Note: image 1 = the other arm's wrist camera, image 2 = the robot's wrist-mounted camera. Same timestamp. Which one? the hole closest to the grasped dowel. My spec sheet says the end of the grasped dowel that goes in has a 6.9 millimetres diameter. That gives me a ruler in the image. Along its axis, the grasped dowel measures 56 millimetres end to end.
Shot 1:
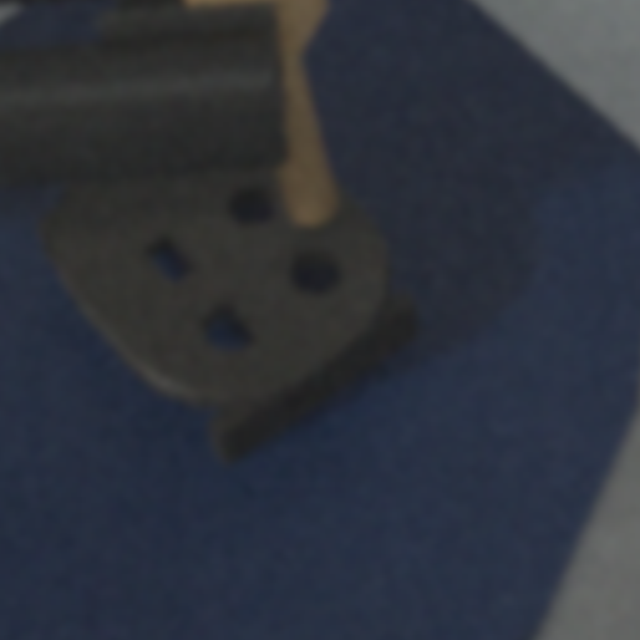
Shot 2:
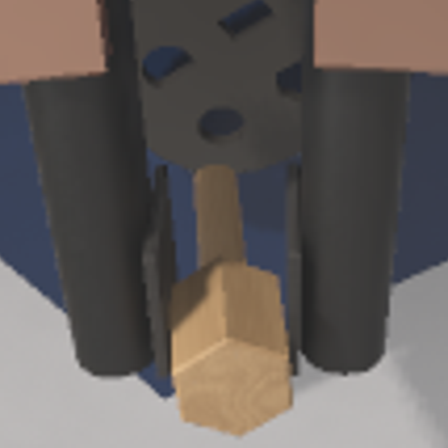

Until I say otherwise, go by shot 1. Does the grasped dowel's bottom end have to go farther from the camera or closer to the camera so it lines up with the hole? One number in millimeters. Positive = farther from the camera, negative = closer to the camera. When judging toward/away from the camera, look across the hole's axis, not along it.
0.8
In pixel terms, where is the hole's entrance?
[316, 271]
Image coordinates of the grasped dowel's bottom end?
[312, 205]
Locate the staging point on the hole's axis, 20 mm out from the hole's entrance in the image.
[303, 186]
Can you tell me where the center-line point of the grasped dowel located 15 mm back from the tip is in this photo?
[292, 133]
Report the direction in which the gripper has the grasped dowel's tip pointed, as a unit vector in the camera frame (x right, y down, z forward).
[0.08, 0.64, 0.76]
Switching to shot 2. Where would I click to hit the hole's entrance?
[221, 126]
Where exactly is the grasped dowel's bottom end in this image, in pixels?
[215, 181]
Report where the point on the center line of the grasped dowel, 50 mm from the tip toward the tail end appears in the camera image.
[231, 364]
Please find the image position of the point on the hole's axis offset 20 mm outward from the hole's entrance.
[219, 189]
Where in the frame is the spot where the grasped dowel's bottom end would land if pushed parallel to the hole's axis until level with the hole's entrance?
[217, 130]
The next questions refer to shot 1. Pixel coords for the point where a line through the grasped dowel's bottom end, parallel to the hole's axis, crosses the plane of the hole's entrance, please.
[322, 274]
